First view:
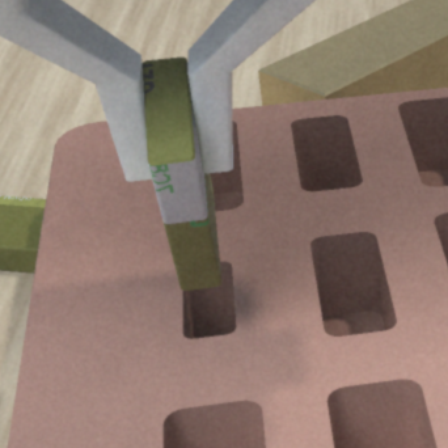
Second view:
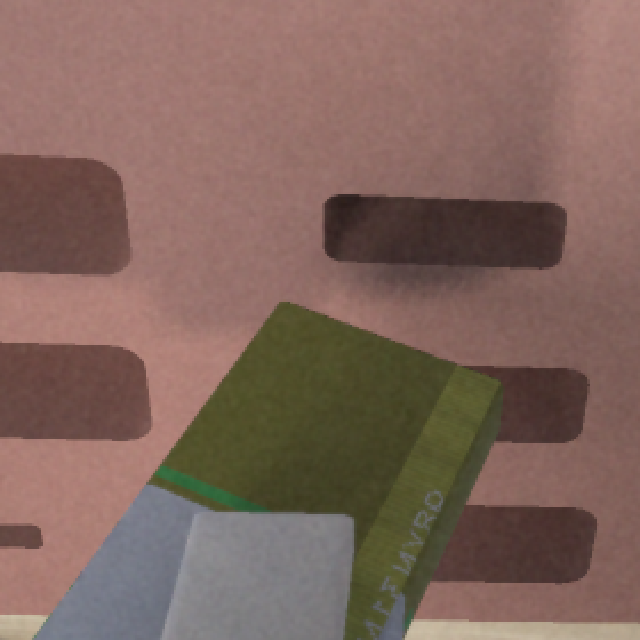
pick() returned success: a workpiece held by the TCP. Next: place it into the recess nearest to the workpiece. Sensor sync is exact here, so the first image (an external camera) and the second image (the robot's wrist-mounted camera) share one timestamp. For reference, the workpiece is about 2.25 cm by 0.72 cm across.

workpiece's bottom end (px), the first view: (197, 239)
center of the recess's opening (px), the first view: (208, 298)
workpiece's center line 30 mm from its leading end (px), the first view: (172, 129)
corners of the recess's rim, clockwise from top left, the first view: (182, 266), (231, 260), (236, 333), (183, 340)
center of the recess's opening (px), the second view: (445, 232)
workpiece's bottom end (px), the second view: (389, 363)
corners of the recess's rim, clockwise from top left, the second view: (323, 193), (569, 203), (560, 269), (323, 261)
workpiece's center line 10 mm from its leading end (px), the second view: (335, 455)
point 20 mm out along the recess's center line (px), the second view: (432, 403)
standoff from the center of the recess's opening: 16 mm
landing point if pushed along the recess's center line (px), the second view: (404, 230)
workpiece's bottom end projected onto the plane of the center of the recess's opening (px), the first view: (208, 311)

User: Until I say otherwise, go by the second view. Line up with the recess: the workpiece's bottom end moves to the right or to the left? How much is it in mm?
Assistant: right, 4 mm

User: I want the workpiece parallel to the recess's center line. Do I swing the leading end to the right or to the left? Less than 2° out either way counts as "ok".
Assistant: left

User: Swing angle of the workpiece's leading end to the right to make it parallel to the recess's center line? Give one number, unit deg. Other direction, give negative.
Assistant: -21

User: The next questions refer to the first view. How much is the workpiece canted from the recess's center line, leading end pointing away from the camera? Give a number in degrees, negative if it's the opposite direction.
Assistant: +21

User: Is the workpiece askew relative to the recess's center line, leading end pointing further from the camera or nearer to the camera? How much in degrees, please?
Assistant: further, 21°
